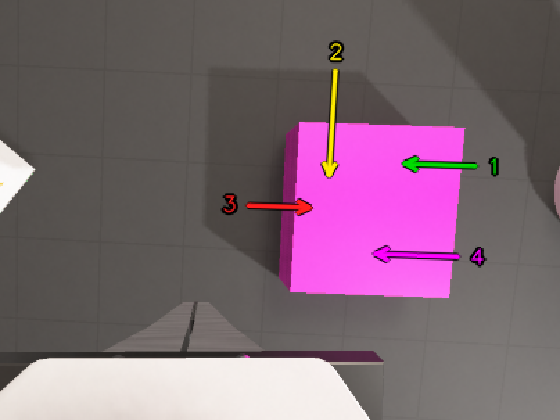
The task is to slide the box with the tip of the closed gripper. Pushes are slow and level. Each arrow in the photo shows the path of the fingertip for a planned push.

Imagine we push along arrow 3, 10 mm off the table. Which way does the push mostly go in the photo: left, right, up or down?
right

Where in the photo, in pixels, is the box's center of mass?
(361, 210)

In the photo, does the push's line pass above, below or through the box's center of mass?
Through it

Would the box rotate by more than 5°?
No.
